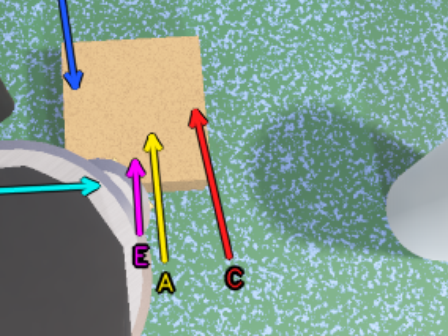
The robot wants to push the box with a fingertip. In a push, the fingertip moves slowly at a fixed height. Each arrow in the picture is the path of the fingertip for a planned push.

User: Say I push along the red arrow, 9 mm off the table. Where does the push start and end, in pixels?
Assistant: From (229, 256) to (195, 111)

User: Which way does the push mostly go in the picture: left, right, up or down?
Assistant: up

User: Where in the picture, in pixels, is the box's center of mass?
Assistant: (133, 117)

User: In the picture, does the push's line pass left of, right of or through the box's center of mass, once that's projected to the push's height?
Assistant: Right of it

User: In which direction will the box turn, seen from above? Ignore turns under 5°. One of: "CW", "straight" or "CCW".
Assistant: CCW
